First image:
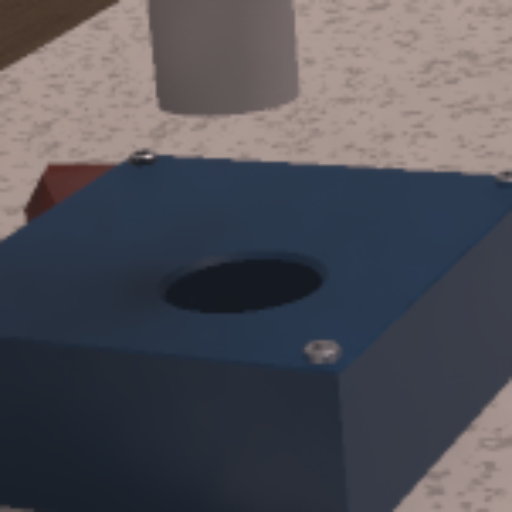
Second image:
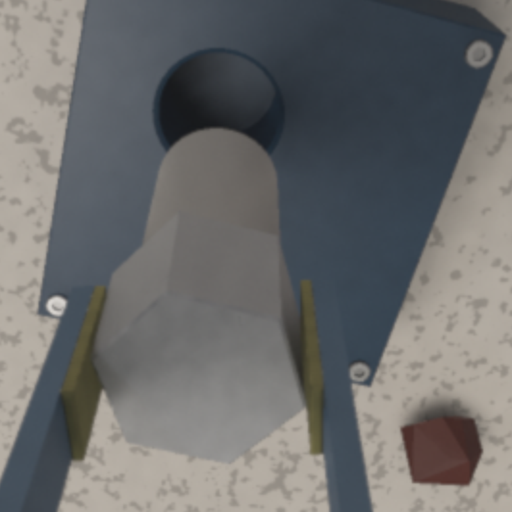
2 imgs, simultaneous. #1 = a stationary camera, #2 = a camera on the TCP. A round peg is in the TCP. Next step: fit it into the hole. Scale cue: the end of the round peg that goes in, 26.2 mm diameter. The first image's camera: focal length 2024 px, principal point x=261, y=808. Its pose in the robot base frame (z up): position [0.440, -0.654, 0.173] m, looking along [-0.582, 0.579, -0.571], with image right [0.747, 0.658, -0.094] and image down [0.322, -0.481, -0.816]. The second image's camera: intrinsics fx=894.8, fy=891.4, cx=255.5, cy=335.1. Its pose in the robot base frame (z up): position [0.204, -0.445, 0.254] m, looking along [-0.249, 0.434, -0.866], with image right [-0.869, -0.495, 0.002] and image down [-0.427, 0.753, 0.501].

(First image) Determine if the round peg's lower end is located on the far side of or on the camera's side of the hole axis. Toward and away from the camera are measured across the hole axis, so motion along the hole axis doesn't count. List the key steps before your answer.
The first image: tip at x=228, y=99, hole at x=242, y=280
The second image: tip at x=217, y=185, hole at x=218, y=115
Let g be the gap along the axis, d the offset away from the first image's camera, and s the offset to the right in the first image
s ≈ 0.8 mm
In the first image it looks 32.6 mm out along the axis: 0.94 g + 0.34 d = 32.6
In the second image it looks 14.9 mm out along the axis: 0.28 g + 0.89 d + 0.36 s = 14.9
Solving: g = 32.4 mm, d = 6.2 mm
So: Far side
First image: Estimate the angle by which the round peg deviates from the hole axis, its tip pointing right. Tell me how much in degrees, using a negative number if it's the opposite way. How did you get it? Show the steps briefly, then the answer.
Tip at x=228, y=99
10 mm back along its center line: x=223, y=42
If it were straight, that would be at x=223, y=43
The difference has a component of 1.0 px right
At about 5.53 px/mm, that's 1.0 / 5.53 = 0.2 mm
Its tail end leans asin(0.2 / 10) = 1° that way, so its tip points left
So: -1
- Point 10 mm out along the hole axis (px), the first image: x=237, y=229
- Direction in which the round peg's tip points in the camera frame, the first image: [0.08, 0.85, 0.52]
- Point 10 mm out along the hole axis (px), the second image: x=217, y=127
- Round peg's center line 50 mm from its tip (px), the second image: x=207, y=304
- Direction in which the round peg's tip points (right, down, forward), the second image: [0.00, -0.55, 0.83]
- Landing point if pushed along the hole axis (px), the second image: x=222, y=139
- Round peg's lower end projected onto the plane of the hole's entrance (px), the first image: x=245, y=269
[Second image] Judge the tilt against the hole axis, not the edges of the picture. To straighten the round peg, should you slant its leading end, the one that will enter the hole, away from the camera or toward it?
away
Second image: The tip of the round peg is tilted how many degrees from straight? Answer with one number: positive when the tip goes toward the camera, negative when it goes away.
+3°
